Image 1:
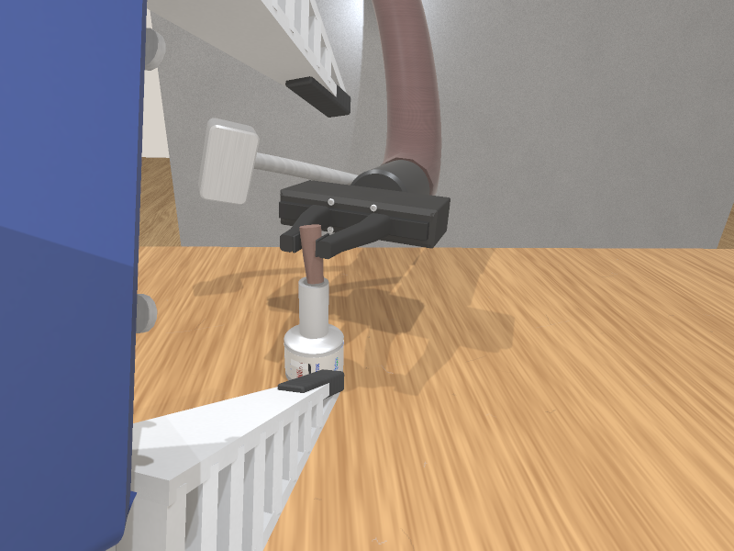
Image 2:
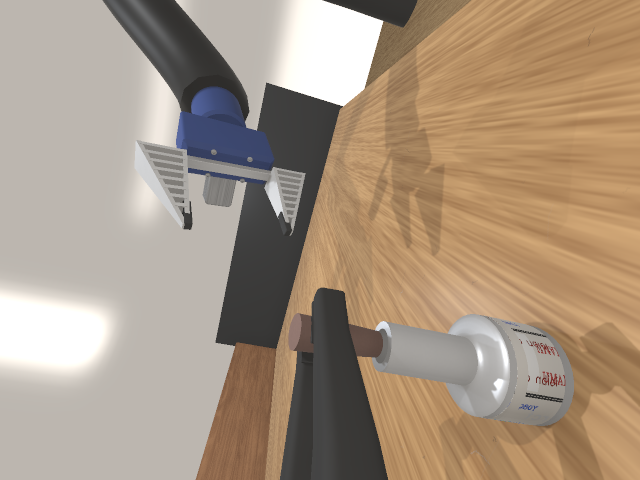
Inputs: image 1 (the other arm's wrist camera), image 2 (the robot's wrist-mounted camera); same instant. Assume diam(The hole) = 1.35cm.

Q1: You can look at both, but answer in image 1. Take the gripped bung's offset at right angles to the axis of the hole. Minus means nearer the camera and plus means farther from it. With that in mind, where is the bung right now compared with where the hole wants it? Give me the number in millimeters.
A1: -2 mm
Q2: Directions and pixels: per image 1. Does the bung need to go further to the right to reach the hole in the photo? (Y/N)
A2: N
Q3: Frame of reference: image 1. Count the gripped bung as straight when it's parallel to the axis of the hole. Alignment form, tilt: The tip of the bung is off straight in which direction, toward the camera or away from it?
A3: The tip is off straight by 10° toward the camera.
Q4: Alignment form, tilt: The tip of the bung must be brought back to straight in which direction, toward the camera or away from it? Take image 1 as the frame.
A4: The tip must be brought back 10° away from the camera.
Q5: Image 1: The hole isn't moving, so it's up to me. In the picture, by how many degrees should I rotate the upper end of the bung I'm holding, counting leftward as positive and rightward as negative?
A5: -5°
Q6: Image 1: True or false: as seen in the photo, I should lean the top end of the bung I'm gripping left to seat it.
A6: False
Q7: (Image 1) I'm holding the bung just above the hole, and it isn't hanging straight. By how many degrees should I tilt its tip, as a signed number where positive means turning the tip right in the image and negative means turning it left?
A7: -5°
